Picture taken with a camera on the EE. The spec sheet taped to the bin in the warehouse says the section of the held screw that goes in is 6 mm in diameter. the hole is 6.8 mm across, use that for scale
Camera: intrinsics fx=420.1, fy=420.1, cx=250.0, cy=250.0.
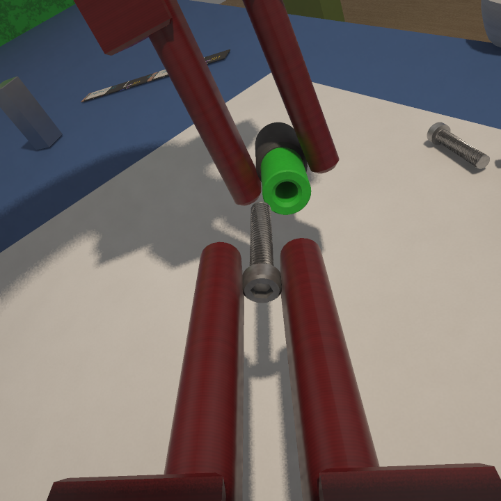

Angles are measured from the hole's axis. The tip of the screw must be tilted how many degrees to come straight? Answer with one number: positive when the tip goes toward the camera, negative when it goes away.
-8.7°
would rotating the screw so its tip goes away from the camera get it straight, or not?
yes
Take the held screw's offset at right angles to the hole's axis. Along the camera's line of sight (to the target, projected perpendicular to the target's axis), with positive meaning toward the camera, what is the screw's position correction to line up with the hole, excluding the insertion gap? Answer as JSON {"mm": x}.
{"mm": 2}
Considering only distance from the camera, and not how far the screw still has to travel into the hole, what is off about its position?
It is too far from the camera
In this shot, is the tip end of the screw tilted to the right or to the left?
It's tilted to the right.
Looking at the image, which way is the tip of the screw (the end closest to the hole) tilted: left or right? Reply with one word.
right
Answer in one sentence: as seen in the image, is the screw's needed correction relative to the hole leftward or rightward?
Its needed correction is rightward.
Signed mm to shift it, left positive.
-8 mm
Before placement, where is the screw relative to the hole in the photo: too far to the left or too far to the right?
It's too far to the left.
